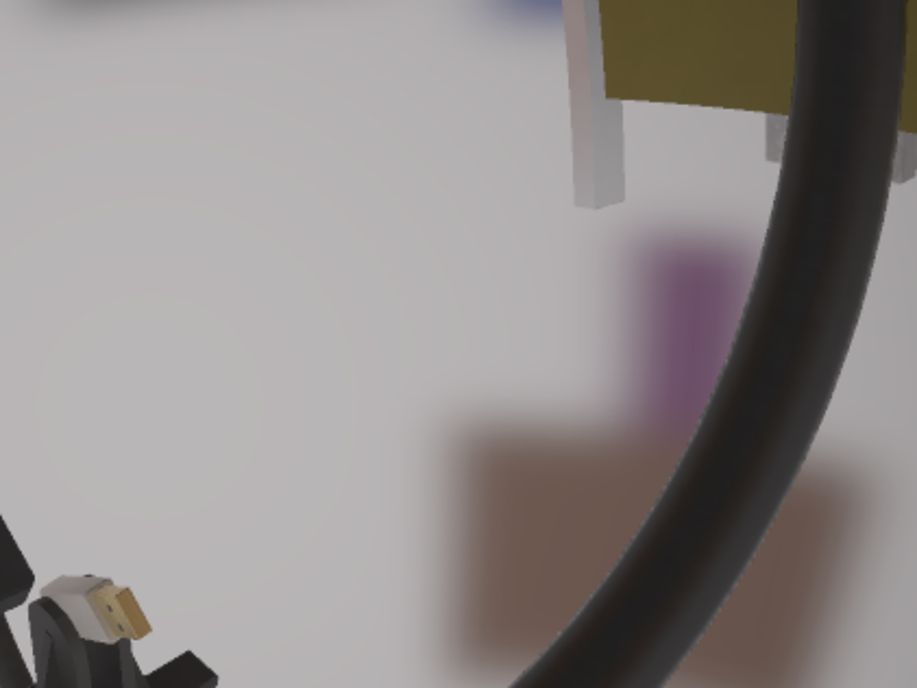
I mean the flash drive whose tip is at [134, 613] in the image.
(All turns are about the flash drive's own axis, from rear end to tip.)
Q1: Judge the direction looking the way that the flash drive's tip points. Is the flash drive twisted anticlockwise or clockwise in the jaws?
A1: Clockwise
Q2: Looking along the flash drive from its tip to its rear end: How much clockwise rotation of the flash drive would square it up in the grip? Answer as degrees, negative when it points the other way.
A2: 6
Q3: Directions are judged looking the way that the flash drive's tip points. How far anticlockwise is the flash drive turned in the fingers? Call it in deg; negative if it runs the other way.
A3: -6
